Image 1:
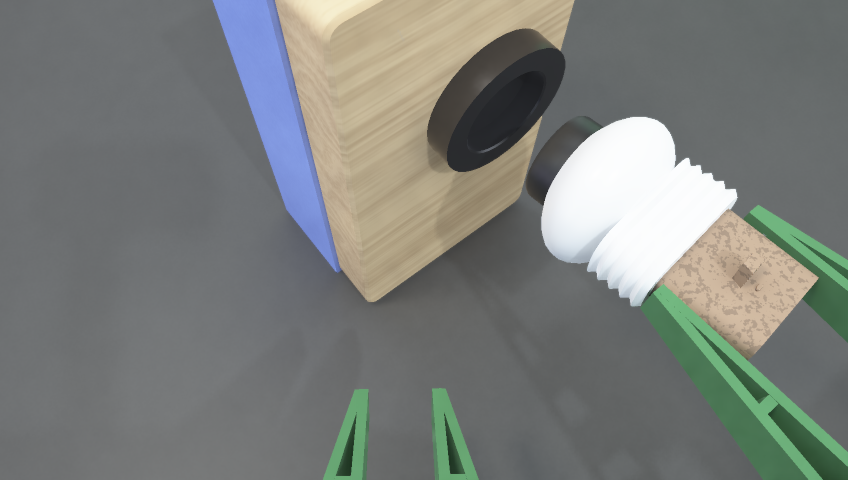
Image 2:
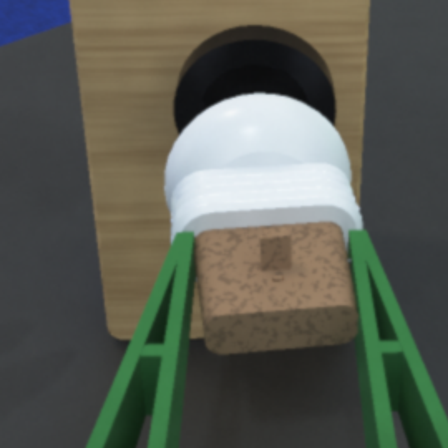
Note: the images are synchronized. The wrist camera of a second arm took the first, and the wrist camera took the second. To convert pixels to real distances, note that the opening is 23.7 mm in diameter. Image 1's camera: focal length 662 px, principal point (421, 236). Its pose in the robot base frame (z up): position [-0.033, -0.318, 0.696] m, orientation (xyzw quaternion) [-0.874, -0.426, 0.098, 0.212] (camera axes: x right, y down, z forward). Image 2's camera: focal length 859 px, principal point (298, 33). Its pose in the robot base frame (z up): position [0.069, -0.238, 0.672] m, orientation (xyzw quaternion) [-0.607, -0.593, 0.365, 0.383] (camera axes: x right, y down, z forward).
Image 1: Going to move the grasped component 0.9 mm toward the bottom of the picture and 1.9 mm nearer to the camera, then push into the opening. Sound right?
Not yet. That move goes the wrong way. Swing the grasped component's rear end 7° toward the bottom of the picture, pivoting on its tip. Shift the grasped component 0.9 mm toward the bottom of the picture and 1.9 mm further from the camera. Then push it straight in.
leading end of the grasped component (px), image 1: (556, 155)
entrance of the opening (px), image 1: (507, 113)
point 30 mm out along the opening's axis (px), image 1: (598, 201)
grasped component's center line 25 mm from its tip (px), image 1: (648, 222)
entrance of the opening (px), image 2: (255, 112)
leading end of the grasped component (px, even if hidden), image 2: (252, 144)
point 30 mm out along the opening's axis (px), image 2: (252, 193)
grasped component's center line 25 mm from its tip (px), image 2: (263, 212)
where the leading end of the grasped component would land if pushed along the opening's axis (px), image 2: (254, 104)
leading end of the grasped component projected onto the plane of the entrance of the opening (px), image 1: (507, 108)
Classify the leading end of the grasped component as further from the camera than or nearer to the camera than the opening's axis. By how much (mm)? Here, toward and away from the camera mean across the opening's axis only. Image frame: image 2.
2.1 mm nearer
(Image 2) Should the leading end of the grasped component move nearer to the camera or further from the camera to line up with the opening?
further
